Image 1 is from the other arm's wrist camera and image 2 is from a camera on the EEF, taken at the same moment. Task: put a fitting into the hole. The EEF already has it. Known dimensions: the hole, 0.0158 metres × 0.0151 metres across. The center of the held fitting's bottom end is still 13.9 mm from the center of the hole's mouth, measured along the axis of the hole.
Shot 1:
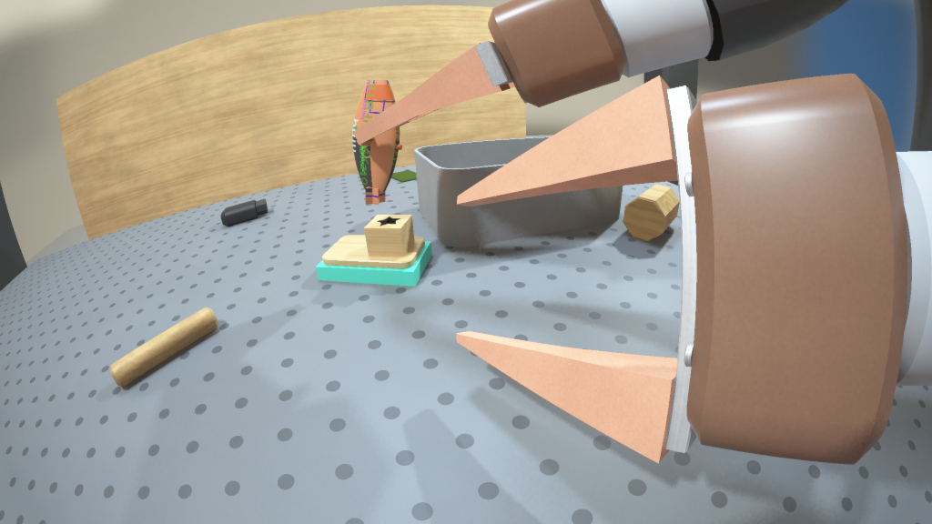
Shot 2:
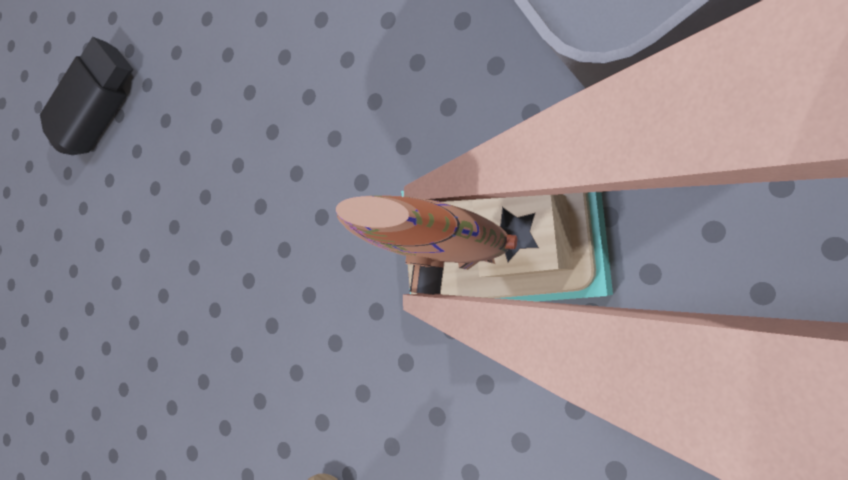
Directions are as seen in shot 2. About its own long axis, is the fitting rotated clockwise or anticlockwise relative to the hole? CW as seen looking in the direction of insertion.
clockwise
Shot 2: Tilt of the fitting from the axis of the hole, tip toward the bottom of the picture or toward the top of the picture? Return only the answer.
down
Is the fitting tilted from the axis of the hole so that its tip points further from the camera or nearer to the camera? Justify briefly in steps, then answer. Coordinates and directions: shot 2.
Tip at [478, 247]
50 mm back along its center line: [415, 226]
If it were straight, that would be at [388, 237]
The difference has a component of 24.2 px nearer to the camera
At about 4.35 px/mm, that's 24.2 / 4.35 = 5.6 mm
Its tail end leans asin(5.6 / 50) = 6° that way, so its tip points further from the camera
Answer: further
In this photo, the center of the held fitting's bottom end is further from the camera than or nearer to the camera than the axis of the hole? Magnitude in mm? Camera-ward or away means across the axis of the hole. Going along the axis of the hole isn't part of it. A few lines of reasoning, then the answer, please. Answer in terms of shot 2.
Shot 2: tip at [478, 247], hole at [513, 233]
Shot 1: tip at [374, 201], hole at [388, 221]
Let g be the gap along the axis, d the offset away from shot 2's camera, and s the offset downward in shot 2
s ≈ 5.5 mm
In shot 2 it looks 8.5 mm out along the axis: 0.32 g + 0.95 d - 0.04 s = 8.5
In shot 1 it looks 12.5 mm out along the axis: 0.94 g + 0.21 d - 0.27 s = 12.5
Solving: g = 13.9 mm, d = 4.5 mm
Answer: further, 4.5 mm
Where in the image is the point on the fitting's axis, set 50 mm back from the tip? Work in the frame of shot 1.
[376, 118]
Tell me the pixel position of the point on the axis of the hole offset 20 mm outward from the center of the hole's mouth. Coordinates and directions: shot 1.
[384, 190]
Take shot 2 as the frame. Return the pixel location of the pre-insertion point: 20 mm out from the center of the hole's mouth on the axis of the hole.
[489, 228]
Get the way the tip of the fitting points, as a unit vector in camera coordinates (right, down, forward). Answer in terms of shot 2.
[0.33, 0.10, 0.94]
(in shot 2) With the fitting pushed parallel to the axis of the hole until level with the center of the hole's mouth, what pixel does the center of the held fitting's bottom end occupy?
[496, 250]
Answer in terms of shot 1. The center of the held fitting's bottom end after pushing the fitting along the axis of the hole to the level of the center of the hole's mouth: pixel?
[377, 223]
